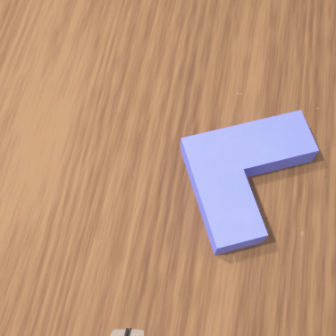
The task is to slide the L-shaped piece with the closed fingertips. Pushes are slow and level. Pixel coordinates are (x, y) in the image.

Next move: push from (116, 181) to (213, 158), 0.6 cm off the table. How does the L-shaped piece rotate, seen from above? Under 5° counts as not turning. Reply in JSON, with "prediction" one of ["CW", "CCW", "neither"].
{"prediction": "CW"}
